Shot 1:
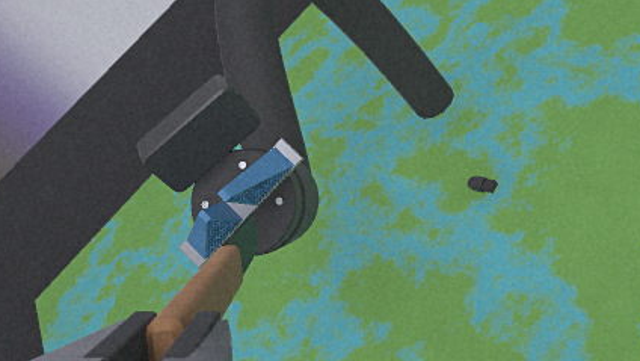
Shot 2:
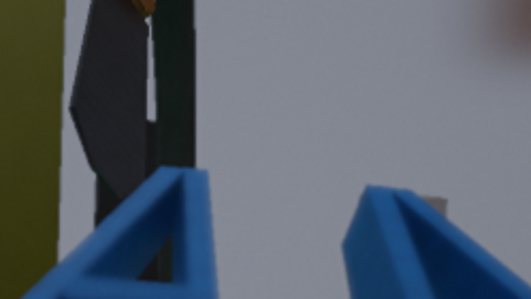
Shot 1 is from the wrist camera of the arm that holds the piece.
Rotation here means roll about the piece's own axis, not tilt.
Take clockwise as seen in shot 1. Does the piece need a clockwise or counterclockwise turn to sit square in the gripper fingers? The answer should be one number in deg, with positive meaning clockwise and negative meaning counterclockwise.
7
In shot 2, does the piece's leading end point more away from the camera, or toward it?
toward
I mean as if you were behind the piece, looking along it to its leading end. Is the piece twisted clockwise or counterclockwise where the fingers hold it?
counterclockwise
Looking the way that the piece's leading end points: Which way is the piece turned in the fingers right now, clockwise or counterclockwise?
counterclockwise
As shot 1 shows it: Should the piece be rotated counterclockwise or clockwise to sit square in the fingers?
clockwise
